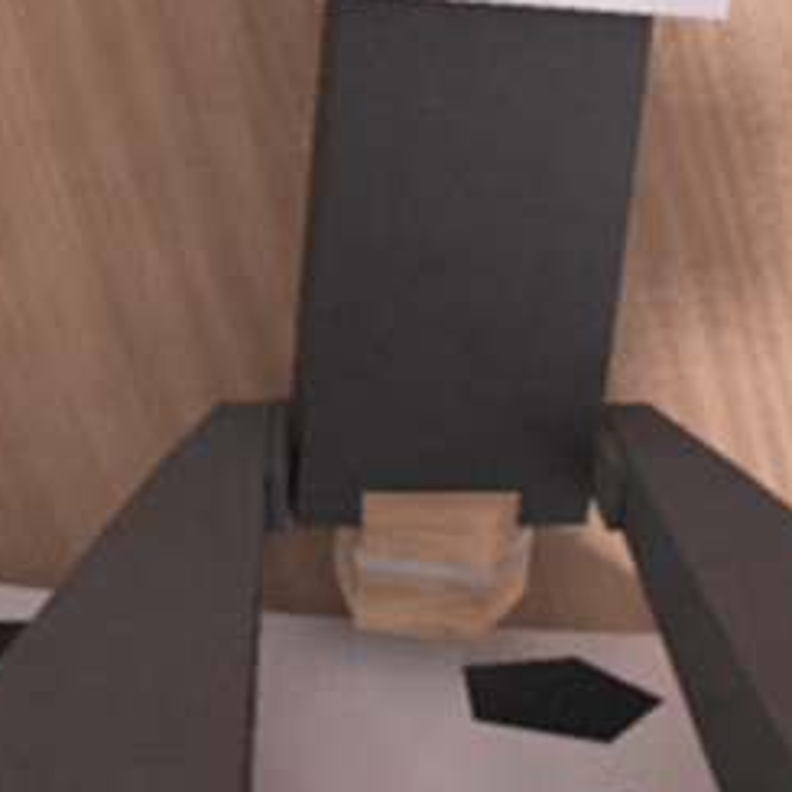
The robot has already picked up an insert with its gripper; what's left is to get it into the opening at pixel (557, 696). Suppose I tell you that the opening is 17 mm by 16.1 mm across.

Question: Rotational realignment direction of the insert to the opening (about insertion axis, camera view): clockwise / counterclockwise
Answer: clockwise
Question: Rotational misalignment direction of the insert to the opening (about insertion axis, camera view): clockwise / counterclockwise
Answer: counterclockwise
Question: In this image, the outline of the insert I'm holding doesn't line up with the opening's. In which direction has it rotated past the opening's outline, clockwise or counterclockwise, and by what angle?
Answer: Counterclockwise, 9.0°.
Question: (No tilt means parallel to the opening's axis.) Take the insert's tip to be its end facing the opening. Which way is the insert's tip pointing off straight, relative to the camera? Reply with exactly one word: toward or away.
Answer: away
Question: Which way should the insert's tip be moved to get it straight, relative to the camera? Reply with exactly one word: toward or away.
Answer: toward
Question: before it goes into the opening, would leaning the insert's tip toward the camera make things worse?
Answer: no
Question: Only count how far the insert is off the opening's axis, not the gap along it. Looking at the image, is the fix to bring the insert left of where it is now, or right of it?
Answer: The fix is to bring it right.
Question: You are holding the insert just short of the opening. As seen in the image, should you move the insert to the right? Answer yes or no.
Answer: Yes
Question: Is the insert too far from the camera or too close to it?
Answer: Too far from the camera, by 9.4 mm.
